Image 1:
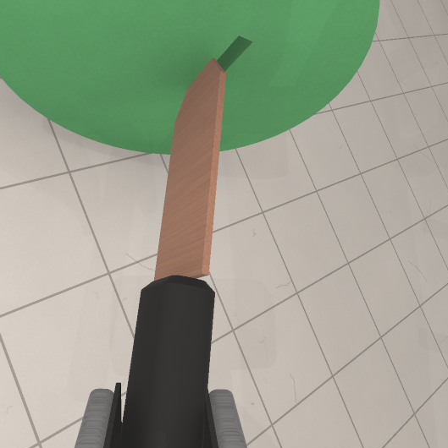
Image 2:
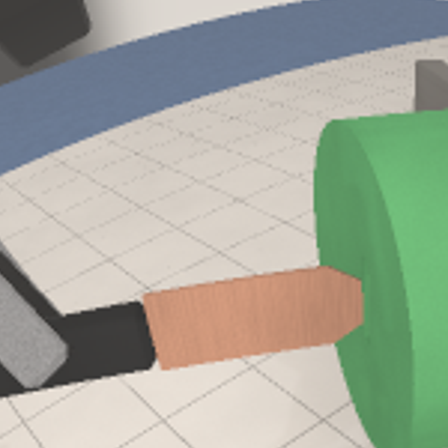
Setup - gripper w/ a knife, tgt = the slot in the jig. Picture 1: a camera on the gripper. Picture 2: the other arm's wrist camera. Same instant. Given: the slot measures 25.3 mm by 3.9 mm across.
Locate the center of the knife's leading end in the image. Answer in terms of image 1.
(200,74)
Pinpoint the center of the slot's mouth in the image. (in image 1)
(214,72)
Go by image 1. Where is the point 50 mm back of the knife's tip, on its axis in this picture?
(179,266)
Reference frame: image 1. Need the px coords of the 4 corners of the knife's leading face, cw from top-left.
(212,57), (215,58), (190,88), (187,87)
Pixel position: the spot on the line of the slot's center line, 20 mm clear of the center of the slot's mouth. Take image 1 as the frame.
(214,143)
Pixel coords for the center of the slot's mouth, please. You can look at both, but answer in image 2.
(366,301)
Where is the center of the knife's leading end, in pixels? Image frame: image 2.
(362,301)
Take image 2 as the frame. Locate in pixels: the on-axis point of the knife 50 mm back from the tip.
(164,331)
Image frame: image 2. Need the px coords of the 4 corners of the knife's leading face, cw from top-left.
(361,279), (361,281), (362,322), (362,321)
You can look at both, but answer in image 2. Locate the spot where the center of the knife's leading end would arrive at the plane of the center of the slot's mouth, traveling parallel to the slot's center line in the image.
(362,301)
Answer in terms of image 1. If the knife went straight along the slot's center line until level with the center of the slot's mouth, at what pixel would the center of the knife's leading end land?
(200,73)
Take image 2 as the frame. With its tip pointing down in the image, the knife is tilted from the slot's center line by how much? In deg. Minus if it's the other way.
3
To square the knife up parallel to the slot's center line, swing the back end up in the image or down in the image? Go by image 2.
down
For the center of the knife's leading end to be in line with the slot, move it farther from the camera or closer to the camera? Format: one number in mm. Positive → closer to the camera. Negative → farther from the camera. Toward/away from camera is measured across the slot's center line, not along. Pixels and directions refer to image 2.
3.5
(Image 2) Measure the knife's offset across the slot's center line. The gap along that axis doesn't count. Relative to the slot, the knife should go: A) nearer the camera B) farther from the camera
A
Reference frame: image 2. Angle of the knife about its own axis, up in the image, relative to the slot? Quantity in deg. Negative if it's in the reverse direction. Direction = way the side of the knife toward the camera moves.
1
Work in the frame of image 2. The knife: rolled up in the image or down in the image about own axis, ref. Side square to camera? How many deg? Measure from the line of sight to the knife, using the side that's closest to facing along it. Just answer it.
down, 34°
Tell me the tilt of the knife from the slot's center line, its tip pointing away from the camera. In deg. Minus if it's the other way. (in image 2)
-4
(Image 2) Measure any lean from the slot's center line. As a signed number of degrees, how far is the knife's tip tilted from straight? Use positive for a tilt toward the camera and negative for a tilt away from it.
+4°
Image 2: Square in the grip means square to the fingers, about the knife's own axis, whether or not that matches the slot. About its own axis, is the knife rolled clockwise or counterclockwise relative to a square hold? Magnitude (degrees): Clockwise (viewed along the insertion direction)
clockwise, 24°
